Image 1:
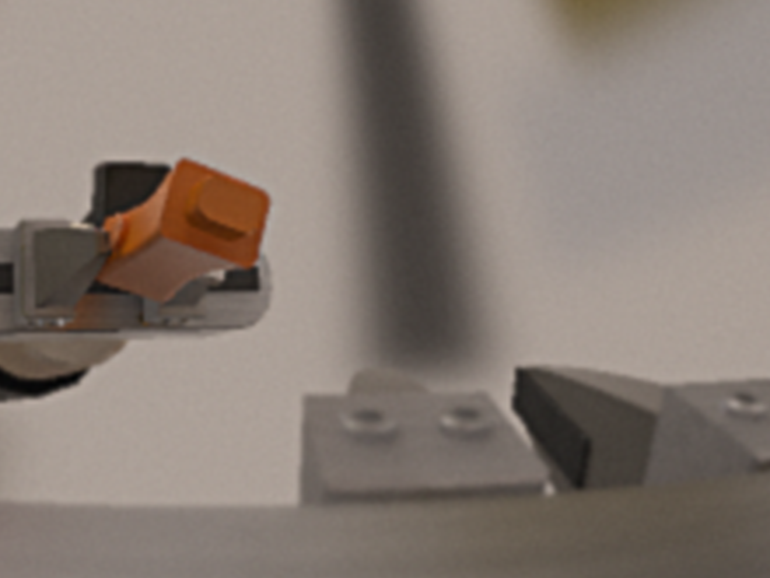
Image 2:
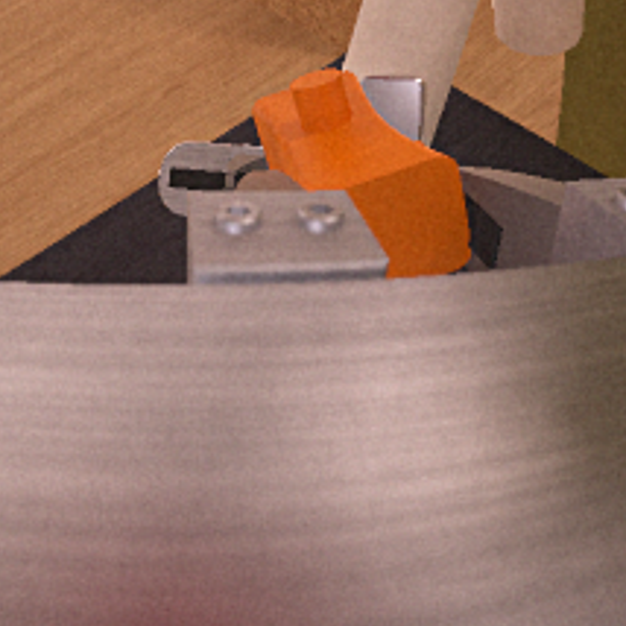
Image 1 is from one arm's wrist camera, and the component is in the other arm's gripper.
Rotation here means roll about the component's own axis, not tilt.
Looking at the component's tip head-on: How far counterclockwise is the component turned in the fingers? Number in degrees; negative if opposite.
-19
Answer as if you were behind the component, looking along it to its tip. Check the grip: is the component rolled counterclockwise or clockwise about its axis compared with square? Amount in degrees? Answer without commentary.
Counterclockwise, 19°
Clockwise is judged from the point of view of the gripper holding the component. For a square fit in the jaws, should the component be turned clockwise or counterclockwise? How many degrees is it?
Clockwise, 19°
